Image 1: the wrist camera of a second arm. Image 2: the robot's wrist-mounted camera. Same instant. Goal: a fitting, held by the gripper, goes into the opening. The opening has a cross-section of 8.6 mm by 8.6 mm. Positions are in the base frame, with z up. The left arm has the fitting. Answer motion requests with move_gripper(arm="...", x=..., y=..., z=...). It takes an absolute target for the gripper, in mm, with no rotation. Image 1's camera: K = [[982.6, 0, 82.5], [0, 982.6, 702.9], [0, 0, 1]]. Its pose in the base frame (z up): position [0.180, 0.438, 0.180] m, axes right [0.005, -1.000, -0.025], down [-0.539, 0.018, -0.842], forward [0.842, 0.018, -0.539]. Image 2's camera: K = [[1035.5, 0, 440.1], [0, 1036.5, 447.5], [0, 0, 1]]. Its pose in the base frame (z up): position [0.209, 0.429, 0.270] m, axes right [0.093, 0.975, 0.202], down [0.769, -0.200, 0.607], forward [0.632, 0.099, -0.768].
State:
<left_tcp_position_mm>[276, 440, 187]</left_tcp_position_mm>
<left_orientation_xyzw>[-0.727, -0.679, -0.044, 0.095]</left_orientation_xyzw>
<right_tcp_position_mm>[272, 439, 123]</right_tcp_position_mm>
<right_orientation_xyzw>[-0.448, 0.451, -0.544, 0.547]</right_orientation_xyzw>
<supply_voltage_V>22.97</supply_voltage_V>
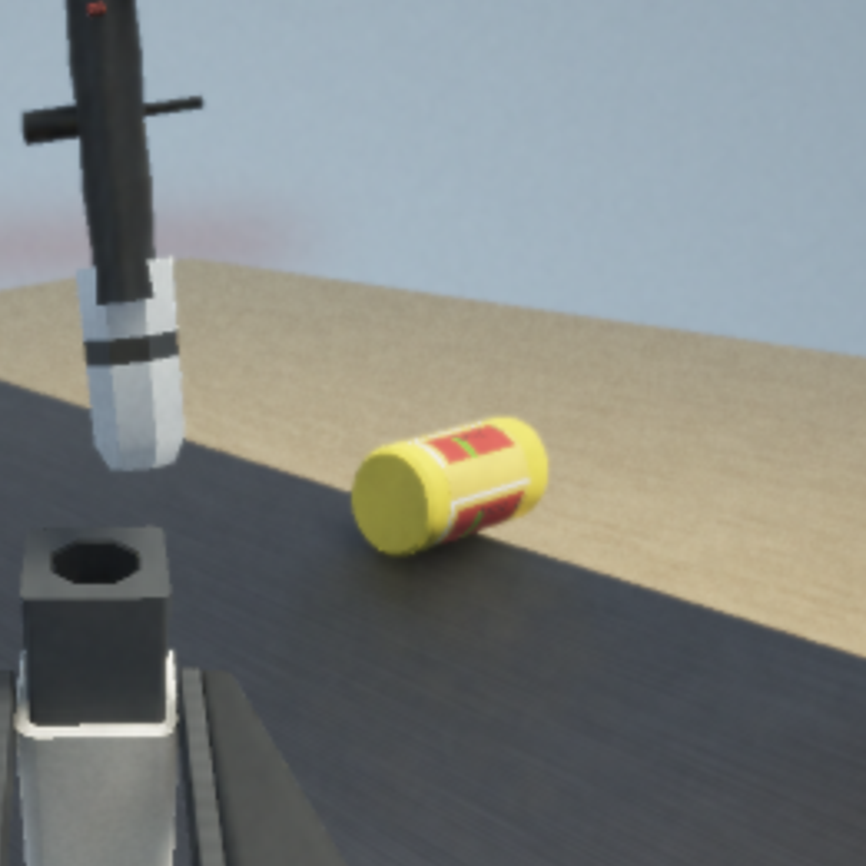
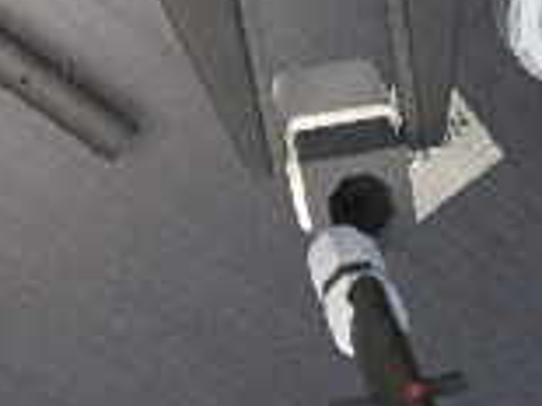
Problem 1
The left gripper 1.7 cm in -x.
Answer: move_gripper(arm="left", x=259, y=440, z=187)
